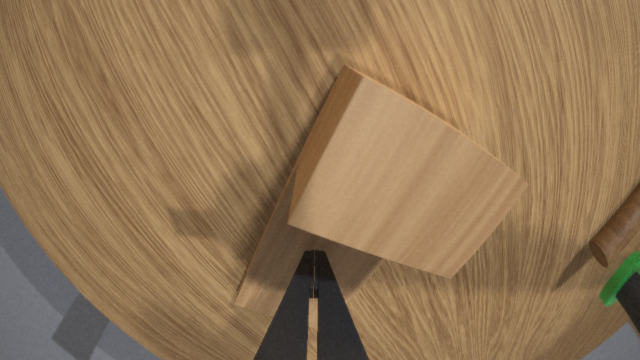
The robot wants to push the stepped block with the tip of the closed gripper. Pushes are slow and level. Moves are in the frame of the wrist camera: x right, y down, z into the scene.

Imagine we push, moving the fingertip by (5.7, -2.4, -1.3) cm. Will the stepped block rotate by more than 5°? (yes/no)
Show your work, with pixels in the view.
The push goes from (314, 255) to (443, 204).
In the view, it goes mostly right.
The center of mass is at (360, 211). Projected to the push's height, it's at (359, 205).
The push's line passes below the center of mass.
Pushing right, below the center of mass, turns it counterclockwise.
Answer: yes
